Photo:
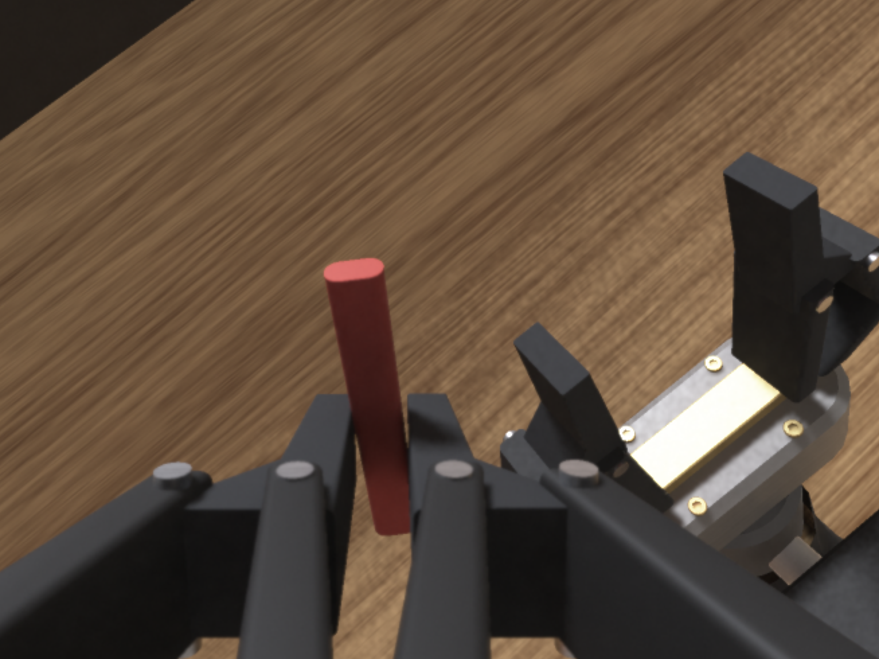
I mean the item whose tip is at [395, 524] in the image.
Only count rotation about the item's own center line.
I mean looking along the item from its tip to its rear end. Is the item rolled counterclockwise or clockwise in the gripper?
Clockwise
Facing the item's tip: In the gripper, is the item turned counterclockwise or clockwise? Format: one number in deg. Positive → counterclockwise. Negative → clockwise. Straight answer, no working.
-4
